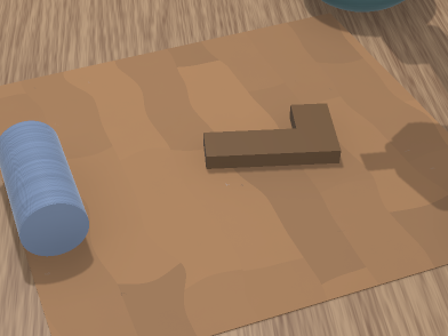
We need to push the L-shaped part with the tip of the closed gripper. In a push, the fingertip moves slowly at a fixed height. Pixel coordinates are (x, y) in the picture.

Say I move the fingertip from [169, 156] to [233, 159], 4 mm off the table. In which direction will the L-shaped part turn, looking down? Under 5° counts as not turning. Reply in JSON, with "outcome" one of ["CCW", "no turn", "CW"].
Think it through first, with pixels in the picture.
In the picture, it goes mostly right.
The center of mass is at [280, 141].
The push's line passes below the center of mass.
Pushing right, below the center of mass, turns it counterclockwise.
Answer: {"outcome": "CCW"}
